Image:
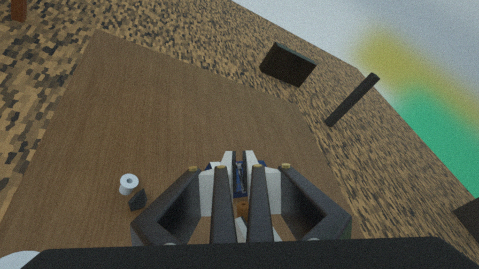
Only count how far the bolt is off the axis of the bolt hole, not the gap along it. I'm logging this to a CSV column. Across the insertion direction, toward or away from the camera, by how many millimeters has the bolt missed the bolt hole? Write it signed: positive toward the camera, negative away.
21.5
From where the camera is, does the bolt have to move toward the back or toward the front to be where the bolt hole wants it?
back
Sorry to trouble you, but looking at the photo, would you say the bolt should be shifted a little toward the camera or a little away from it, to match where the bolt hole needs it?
away
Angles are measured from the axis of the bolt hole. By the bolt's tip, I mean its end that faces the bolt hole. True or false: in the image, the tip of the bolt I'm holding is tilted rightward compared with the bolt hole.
True
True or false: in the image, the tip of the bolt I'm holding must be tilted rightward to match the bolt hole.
False
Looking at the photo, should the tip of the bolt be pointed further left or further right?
It should be pointed further left.
